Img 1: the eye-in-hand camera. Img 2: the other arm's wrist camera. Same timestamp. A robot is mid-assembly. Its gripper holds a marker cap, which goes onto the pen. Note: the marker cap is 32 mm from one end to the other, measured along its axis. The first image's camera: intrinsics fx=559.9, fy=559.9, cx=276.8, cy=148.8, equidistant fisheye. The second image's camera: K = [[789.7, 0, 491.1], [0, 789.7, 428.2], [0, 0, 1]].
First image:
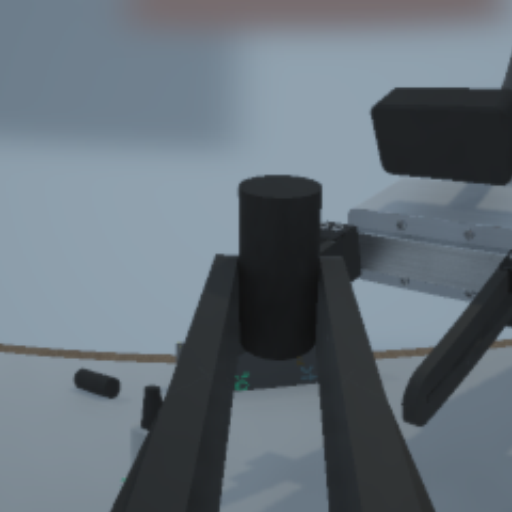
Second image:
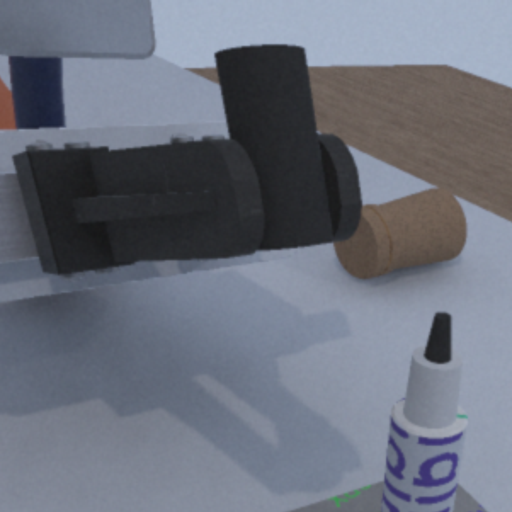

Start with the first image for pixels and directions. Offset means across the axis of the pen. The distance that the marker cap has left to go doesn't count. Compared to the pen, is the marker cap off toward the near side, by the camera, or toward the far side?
Toward the near side, 14.8 mm.

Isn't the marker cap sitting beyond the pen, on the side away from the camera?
No

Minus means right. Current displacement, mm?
-26.3 mm

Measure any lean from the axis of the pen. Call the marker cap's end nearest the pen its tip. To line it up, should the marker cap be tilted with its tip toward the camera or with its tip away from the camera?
Tilt it 21° with its tip toward the camera.

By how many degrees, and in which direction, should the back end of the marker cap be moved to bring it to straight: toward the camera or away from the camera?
21°, away from the camera

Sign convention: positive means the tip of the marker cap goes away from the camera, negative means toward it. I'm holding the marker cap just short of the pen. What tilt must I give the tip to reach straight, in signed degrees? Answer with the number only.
-21

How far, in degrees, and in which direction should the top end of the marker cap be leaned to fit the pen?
2° to the right
